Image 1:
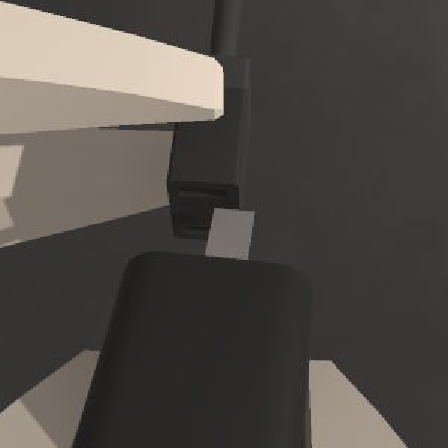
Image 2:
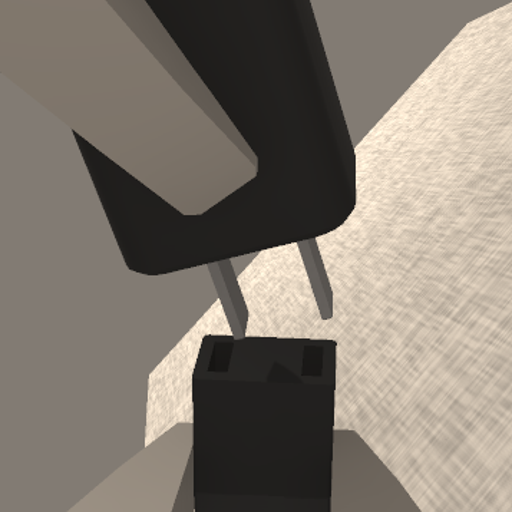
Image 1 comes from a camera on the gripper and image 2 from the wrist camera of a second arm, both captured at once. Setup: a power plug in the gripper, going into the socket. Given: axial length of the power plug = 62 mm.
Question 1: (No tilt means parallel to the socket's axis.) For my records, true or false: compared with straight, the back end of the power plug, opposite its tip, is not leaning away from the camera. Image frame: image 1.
True
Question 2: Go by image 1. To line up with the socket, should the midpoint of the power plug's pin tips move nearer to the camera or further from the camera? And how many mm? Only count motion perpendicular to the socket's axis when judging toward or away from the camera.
Nearer, 1.8 mm
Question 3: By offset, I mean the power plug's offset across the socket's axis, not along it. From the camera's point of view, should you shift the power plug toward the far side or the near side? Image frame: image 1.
The near side
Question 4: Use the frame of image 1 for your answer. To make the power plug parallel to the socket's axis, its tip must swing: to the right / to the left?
Left
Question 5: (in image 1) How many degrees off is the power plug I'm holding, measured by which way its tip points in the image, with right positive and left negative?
4°
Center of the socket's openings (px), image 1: (204, 212)
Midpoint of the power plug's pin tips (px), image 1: (233, 240)
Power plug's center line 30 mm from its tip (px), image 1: (205, 399)
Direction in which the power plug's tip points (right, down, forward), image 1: [0.11, -0.55, 0.83]
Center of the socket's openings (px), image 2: (266, 358)
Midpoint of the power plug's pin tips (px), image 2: (285, 318)
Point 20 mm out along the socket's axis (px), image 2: (268, 226)
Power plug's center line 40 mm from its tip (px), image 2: (195, 57)
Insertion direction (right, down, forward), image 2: [-0.03, 0.95, 0.31]
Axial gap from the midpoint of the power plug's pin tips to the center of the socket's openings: 3.5 mm
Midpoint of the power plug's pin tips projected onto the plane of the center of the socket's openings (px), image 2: (284, 340)
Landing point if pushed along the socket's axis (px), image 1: (235, 221)
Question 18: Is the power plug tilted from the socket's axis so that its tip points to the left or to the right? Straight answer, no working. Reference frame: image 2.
Right
